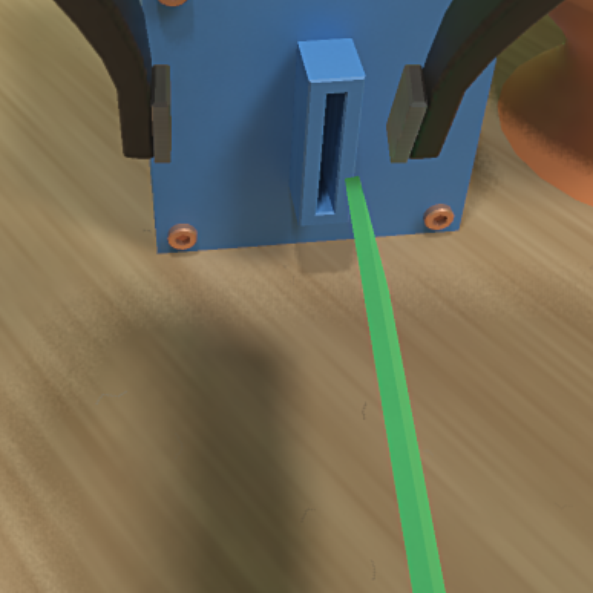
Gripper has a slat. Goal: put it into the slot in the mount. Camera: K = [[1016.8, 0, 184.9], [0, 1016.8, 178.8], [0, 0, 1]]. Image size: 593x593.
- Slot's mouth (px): (330, 157)
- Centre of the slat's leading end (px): (367, 235)
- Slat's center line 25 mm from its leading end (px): (390, 362)
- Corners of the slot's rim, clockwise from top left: (326, 95), (345, 93), (333, 212), (316, 214)
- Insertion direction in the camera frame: [-0.08, -0.66, 0.74]
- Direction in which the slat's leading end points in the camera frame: [0.00, -0.69, 0.72]
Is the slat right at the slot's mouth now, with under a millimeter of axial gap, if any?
No
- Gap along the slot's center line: 27.1 mm
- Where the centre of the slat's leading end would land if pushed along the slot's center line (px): (335, 130)
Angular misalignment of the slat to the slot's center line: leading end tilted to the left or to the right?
Right
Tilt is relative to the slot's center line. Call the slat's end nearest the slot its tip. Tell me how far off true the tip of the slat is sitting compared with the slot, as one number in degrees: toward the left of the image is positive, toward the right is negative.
-5.1°
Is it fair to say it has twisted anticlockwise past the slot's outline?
Yes
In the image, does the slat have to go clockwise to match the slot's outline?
Yes.
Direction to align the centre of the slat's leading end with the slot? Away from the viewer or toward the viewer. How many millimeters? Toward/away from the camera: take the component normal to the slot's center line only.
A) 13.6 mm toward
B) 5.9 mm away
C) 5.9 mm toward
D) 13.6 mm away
B
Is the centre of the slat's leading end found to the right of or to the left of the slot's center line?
Right
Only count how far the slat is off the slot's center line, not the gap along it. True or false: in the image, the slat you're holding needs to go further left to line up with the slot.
True
